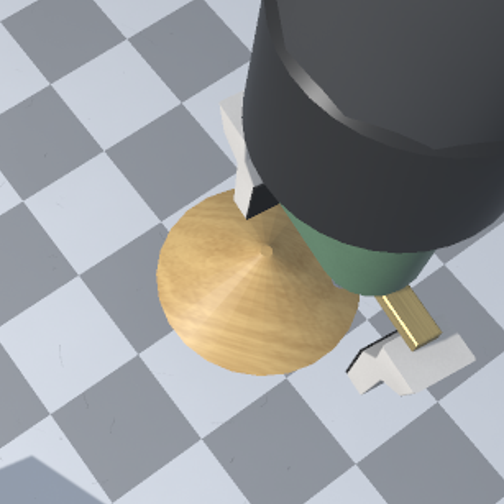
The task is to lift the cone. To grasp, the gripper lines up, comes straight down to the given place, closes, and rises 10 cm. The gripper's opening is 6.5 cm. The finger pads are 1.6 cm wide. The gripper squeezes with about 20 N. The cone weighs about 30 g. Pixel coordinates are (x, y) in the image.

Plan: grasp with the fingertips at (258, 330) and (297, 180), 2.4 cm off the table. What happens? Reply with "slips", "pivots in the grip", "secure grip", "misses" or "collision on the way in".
slips
